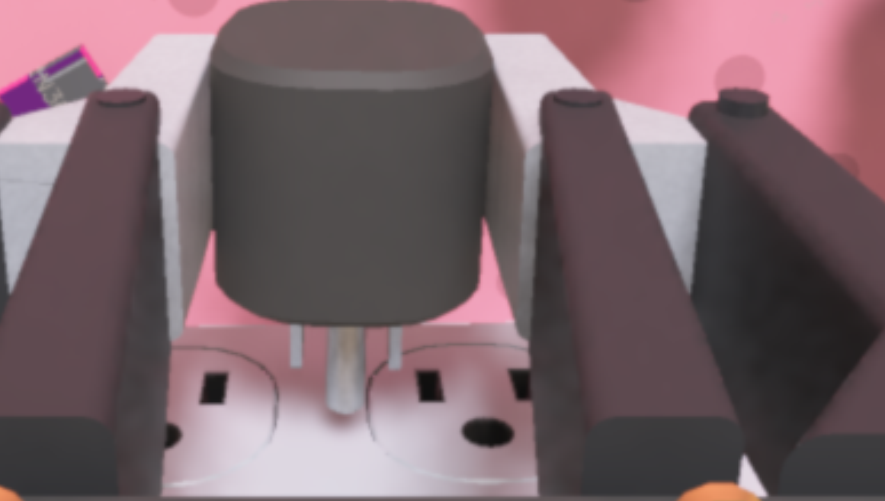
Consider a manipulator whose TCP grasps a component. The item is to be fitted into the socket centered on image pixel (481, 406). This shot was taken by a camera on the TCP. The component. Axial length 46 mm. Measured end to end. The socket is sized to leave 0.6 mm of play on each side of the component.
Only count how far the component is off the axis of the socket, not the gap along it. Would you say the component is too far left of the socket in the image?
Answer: Yes

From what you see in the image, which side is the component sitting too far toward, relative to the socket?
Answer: The left

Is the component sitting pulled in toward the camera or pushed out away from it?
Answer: Pulled in toward the camera, 3 mm.
